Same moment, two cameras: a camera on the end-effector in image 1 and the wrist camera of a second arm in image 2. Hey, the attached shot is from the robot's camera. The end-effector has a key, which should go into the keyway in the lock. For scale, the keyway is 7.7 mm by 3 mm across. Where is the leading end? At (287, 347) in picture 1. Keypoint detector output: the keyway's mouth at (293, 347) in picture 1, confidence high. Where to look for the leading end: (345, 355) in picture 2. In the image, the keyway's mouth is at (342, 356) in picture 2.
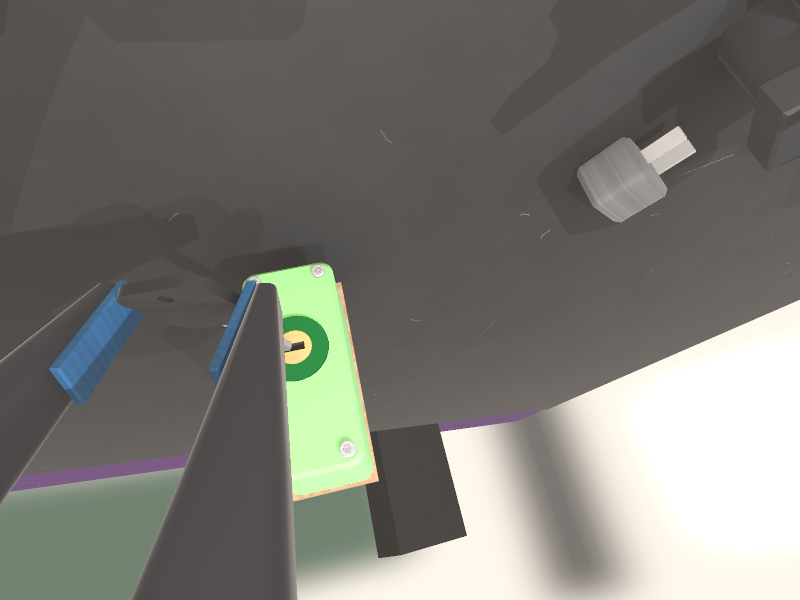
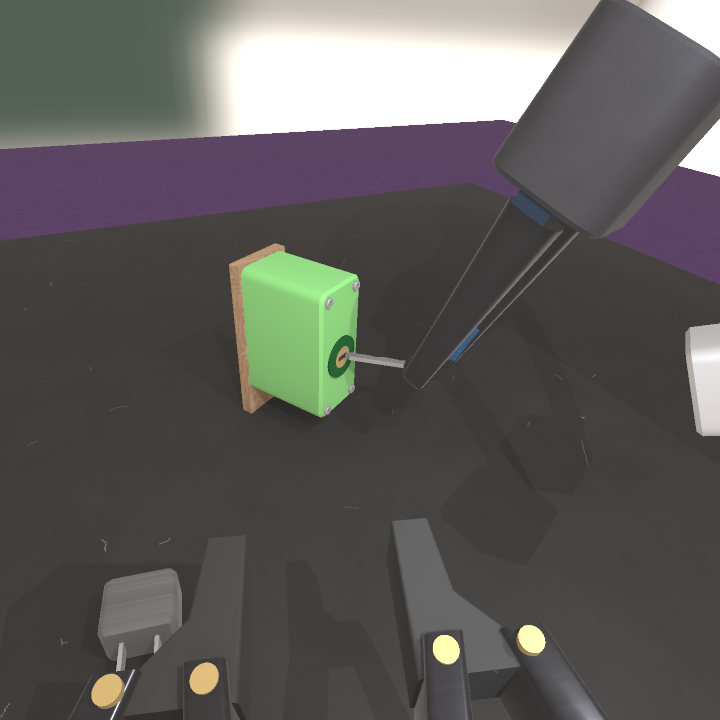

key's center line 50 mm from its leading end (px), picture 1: (184, 301)
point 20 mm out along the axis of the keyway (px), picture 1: (280, 325)
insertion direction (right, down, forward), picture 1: [0.00, 0.45, 0.89]
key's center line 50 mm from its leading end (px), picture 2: (434, 368)
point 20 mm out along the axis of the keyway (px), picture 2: (372, 368)
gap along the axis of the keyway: 1 mm
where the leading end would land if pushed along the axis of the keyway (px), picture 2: (344, 354)
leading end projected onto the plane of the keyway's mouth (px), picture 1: (287, 348)
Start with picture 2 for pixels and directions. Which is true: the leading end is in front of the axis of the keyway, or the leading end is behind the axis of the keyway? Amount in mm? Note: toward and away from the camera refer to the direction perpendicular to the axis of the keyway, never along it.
behind, 2 mm
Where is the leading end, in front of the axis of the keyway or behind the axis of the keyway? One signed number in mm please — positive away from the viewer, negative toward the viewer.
2
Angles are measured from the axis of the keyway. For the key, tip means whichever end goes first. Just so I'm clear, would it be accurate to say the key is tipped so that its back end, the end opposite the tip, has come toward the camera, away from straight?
No
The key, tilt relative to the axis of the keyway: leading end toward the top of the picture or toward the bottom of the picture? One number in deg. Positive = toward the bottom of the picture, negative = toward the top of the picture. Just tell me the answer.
13
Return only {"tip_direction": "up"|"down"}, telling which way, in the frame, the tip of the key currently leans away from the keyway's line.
{"tip_direction": "down"}
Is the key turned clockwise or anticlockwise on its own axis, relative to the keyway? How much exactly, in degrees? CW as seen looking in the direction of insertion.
clockwise, 13°
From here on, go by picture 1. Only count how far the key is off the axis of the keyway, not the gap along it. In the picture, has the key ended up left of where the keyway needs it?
Yes
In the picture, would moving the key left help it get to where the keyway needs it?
No
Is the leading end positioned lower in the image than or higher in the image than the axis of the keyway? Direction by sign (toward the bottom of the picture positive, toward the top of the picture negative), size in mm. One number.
1
